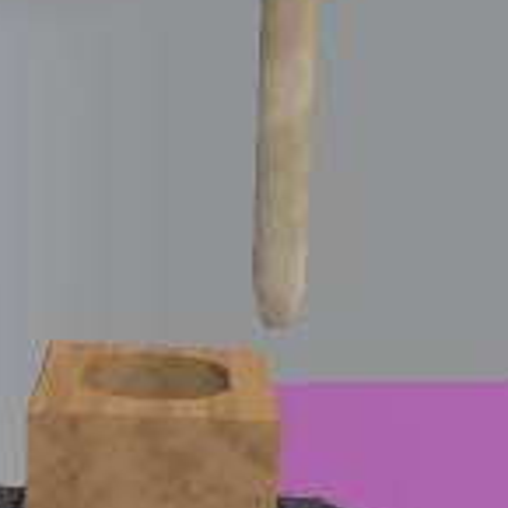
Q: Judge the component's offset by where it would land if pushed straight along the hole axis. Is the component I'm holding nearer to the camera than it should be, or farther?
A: It's farther than it should be.

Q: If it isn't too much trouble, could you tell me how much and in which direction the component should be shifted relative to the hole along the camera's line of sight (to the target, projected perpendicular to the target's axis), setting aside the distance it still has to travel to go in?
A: 23.3 mm toward the camera

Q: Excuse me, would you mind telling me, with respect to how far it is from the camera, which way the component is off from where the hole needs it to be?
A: Too far from the camera

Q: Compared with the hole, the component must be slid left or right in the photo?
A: Left
